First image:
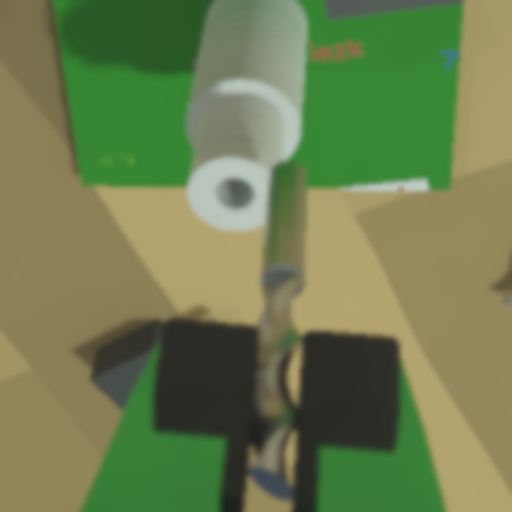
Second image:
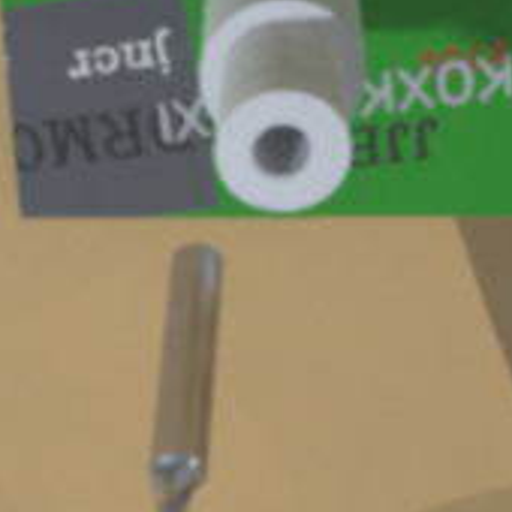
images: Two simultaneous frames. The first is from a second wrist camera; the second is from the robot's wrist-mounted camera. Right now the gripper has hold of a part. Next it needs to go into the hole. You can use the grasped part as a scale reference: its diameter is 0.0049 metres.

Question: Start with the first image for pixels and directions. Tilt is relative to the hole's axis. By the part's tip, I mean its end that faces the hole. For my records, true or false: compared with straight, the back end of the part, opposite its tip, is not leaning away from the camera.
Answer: True
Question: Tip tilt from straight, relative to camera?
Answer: 11° away from the camera.
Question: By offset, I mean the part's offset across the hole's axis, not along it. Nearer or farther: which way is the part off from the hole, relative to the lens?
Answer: Nearer
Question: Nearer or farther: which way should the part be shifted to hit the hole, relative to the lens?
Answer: Farther
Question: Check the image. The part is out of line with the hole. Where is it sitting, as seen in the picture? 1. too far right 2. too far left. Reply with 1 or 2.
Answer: 1
